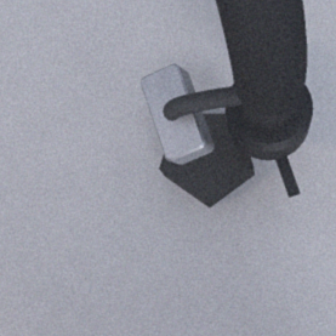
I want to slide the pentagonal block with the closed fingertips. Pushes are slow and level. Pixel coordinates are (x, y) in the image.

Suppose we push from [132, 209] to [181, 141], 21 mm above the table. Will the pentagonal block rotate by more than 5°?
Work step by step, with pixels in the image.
In the image, it goes mostly up.
The center of mass is at [208, 157].
The push's line passes left of the center of mass.
Pushing up, left of the center of mass, turns it clockwise.
Answer: Yes
